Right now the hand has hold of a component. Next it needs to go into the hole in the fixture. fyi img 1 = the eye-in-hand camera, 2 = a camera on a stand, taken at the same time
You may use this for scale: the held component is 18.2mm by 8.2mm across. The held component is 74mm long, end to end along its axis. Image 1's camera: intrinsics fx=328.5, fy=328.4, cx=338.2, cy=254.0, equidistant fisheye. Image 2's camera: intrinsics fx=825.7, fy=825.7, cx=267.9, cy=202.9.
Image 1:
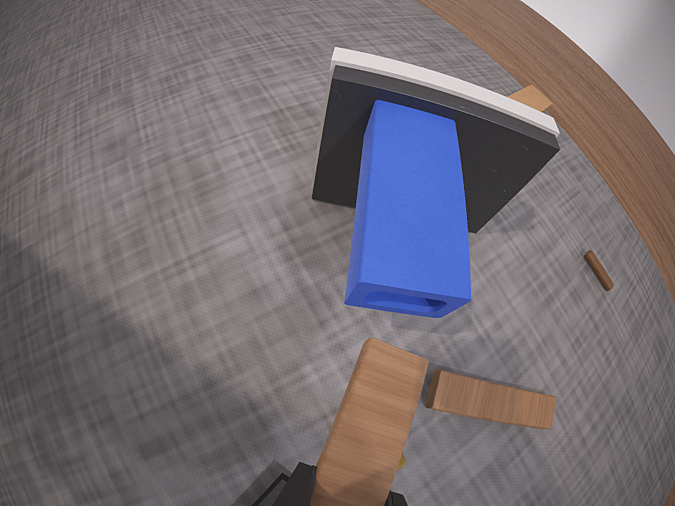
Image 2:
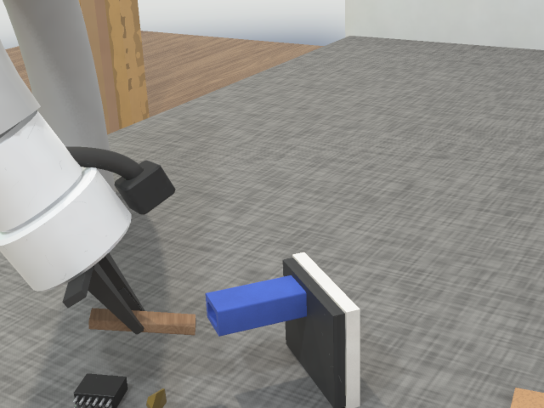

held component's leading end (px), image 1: (395, 352)
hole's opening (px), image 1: (405, 302)
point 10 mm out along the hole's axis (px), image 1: (402, 338)
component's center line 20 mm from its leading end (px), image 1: (373, 420)
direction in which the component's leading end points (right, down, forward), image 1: [0.34, -0.74, 0.57]
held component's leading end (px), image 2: (195, 324)
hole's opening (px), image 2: (212, 314)
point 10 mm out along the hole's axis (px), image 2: (198, 317)
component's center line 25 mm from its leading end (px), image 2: (160, 322)
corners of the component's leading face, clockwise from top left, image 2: (195, 313), (195, 326), (194, 336), (194, 323)
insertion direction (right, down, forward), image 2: [0.94, -0.17, 0.31]
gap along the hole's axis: 13.1 mm
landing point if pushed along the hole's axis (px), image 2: (212, 320)
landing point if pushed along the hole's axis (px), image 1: (398, 307)
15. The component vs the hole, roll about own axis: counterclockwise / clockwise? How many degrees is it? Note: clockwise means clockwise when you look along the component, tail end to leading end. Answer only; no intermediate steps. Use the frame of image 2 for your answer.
1 degree clockwise
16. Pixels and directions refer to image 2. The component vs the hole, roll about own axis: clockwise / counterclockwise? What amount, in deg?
1 degree clockwise
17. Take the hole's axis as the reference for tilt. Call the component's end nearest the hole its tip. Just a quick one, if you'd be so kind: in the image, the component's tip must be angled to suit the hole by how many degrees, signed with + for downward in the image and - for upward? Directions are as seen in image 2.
-16°
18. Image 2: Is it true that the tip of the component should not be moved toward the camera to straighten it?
Yes
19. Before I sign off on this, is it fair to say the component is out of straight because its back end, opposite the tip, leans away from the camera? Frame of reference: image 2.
Yes
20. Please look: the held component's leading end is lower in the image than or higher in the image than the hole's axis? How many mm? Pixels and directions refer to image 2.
4.5 mm lower
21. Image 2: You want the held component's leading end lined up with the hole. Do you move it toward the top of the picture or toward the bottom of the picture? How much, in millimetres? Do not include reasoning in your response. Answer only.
4.5 mm up
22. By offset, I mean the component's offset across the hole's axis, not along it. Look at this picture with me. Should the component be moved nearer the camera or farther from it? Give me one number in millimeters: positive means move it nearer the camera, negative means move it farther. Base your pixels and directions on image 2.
+2.7 mm
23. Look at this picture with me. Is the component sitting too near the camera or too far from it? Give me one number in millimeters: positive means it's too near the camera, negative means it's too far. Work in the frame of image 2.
-2.7 mm
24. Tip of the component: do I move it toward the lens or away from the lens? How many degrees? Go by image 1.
Toward the lens, 14°
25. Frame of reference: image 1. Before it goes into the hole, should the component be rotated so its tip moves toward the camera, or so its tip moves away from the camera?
It should be rotated so its tip moves toward the camera.
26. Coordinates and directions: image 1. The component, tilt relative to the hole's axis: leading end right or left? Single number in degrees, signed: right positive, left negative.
11
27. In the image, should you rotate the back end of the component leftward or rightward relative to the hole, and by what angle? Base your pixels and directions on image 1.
Rightward, 11°
